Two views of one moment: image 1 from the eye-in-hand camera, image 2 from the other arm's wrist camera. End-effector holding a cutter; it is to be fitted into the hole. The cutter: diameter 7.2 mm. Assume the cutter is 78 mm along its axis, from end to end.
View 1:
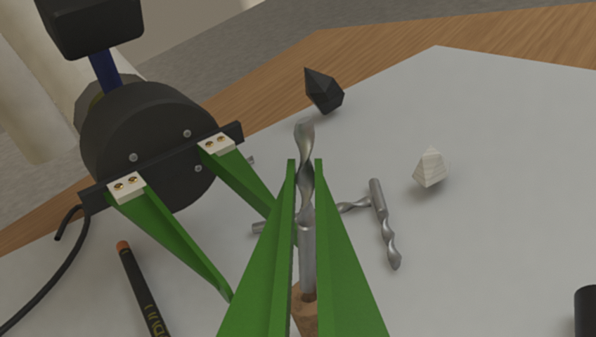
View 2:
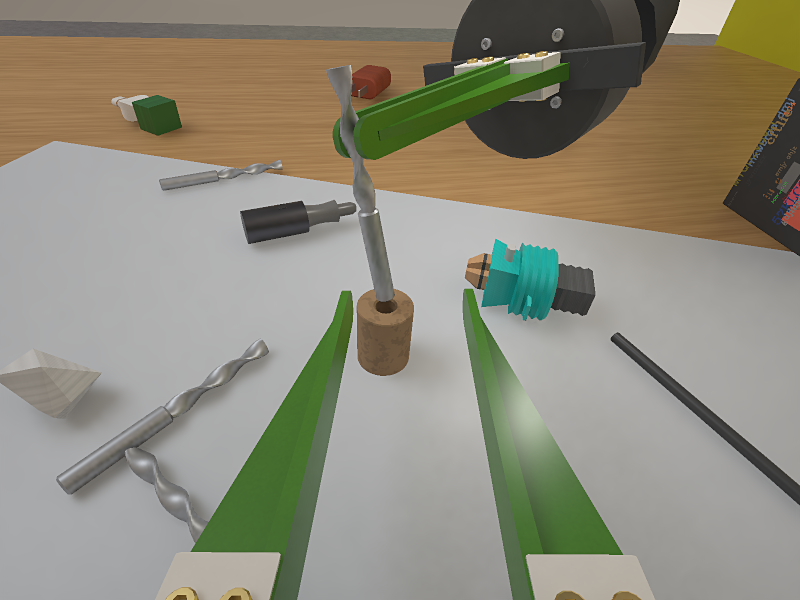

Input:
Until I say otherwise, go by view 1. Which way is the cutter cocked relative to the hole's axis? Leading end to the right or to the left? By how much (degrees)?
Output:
15 degrees left
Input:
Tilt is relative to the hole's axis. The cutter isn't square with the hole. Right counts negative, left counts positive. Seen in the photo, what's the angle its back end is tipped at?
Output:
-15°
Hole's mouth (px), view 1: (310, 294)
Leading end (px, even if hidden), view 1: (307, 288)
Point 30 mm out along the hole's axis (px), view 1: (289, 243)
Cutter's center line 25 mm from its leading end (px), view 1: (306, 243)
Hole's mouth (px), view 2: (385, 305)
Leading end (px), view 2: (385, 297)
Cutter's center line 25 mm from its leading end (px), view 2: (373, 237)
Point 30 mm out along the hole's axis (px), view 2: (388, 239)
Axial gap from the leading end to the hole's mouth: 3.9 mm
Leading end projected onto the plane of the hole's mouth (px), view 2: (385, 305)
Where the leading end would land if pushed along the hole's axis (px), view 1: (310, 294)
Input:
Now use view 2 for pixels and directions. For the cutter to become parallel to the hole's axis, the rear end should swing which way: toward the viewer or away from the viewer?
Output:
Toward
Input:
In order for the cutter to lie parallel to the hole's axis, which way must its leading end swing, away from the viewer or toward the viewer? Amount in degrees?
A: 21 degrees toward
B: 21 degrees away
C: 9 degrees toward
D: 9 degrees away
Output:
D
